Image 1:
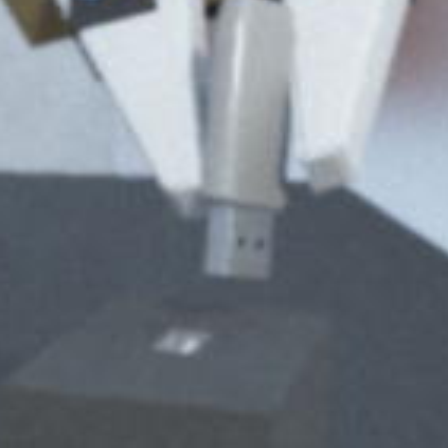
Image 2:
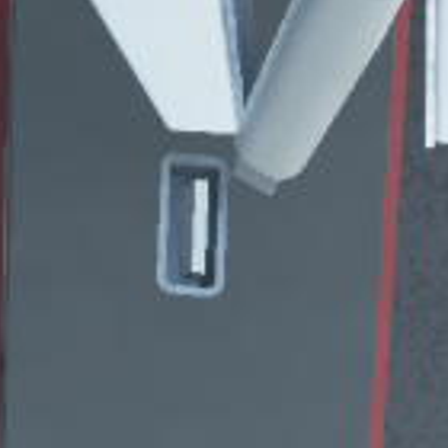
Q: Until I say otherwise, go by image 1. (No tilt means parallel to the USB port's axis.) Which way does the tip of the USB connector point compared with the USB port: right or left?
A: Left
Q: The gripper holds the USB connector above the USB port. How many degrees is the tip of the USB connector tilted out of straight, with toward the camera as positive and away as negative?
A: +12°
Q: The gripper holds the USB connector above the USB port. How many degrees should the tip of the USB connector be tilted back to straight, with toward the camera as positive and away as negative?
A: -12°
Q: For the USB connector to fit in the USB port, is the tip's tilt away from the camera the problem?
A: No
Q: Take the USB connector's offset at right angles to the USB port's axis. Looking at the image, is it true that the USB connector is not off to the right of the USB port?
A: No
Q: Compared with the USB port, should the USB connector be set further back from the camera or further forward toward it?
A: Further forward
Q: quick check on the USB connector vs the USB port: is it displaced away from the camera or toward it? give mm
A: away from the camera, 7 mm
